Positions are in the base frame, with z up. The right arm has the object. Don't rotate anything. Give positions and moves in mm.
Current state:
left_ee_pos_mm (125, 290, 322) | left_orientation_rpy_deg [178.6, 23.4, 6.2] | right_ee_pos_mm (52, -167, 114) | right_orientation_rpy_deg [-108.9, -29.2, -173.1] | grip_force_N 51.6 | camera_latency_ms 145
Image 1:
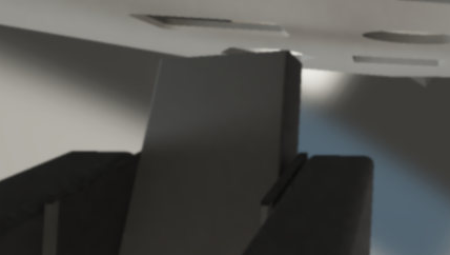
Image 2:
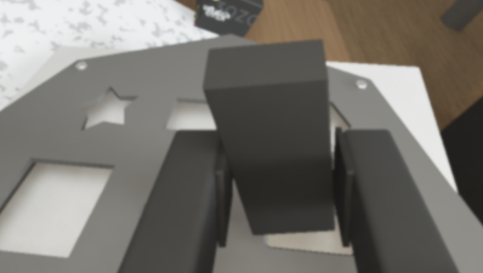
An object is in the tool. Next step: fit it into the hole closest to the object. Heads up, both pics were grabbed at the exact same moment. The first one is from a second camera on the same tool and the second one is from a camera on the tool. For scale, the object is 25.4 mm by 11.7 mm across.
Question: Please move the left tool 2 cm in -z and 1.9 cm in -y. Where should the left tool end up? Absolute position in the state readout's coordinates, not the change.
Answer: (125, 271, 302)
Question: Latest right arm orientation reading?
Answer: [-108.9, -29.2, -173.1]
